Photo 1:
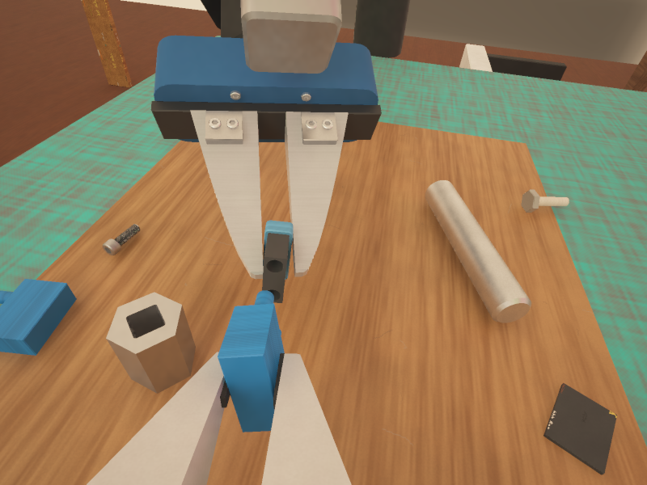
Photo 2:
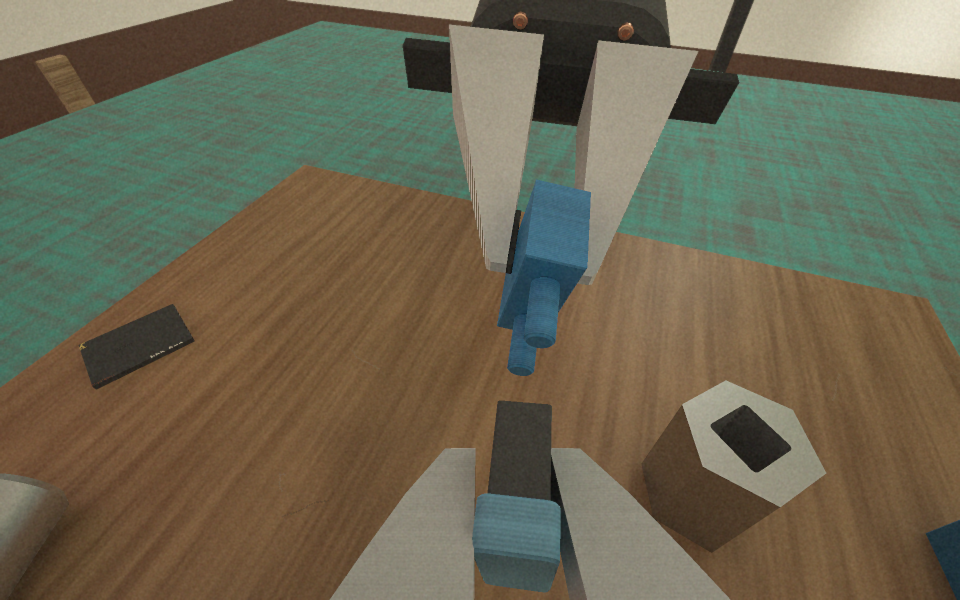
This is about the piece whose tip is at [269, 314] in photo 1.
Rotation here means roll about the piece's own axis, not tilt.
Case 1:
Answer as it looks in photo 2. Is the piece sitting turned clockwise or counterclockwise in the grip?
Clockwise
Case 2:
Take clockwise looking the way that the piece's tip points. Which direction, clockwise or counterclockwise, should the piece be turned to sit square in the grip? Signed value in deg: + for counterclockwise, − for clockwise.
-7
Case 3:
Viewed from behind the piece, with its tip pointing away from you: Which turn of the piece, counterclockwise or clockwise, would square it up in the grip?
Clockwise
